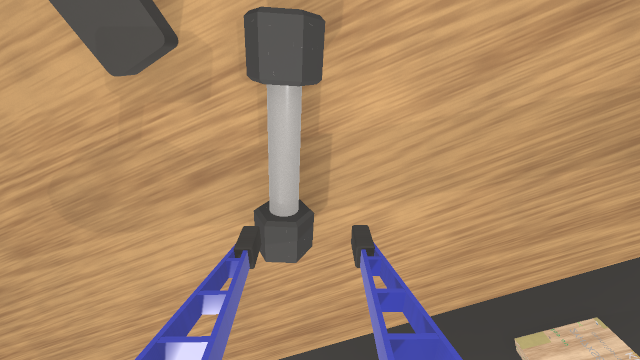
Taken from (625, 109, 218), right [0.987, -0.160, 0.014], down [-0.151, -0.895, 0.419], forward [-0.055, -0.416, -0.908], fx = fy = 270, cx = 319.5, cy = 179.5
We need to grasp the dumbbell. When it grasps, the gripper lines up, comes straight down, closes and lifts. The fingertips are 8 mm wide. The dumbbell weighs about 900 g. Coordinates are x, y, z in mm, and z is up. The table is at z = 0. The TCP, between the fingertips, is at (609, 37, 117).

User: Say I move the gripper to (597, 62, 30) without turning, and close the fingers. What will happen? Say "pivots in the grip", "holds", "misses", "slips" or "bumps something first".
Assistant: slips
